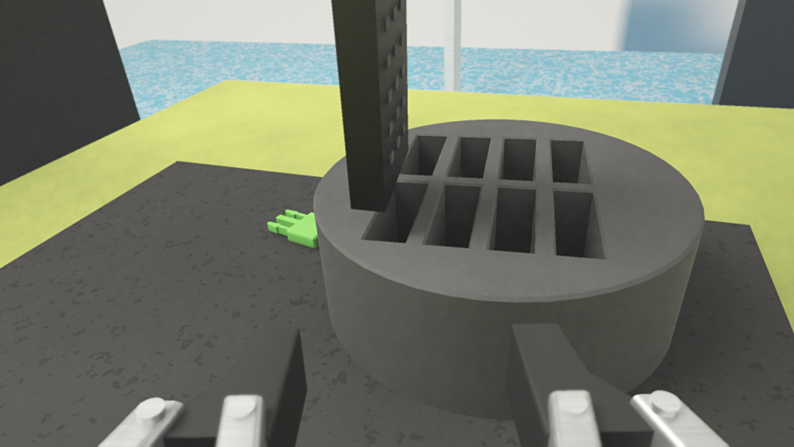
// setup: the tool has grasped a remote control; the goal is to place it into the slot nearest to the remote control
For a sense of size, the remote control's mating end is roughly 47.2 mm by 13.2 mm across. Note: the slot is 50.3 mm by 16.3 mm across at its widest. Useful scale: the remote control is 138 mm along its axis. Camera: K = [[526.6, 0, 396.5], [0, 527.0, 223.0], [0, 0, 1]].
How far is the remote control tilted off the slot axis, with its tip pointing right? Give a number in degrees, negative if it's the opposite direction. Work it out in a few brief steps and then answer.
Tip at x=382, y=178
50 mm back along its center line: x=376, y=56
If it were straight, that would be at x=372, y=52
The difference has a component of 3.3 px right
At about 2.83 px/mm, that's 3.3 / 2.83 = 1.2 mm
Its upper end leans asin(1.2 / 50) = 1° that way, so its tip points left
So: -1
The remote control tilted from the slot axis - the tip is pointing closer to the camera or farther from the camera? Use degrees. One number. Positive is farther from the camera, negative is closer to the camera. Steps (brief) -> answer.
If it were straight, the remote control would be seen about 64° from end-on
It's seen about 58° from end-on
Its upper end leans 64 - 58 = 6° closer to the camera, so its tip points farther from the camera
So: 6
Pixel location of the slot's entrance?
x=399, y=207
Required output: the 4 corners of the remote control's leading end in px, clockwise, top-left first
x=380, y=150, x=406, y=152, x=383, y=212, x=353, y=209
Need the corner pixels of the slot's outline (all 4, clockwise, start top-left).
x=393, y=180, x=428, y=181, x=405, y=241, x=363, y=238
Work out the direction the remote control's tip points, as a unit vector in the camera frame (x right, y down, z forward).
[0.02, 0.80, 0.60]
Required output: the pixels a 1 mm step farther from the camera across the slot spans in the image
1.2
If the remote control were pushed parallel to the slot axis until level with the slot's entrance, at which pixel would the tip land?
x=384, y=207
